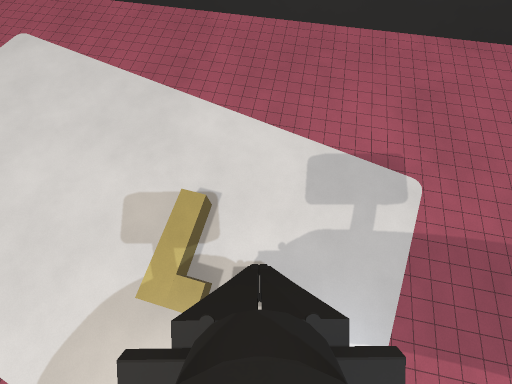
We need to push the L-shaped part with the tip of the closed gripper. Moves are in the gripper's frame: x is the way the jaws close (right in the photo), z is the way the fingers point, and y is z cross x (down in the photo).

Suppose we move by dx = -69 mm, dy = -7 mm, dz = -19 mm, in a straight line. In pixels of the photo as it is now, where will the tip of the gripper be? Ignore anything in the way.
(143, 280)

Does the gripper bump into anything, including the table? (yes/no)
yes
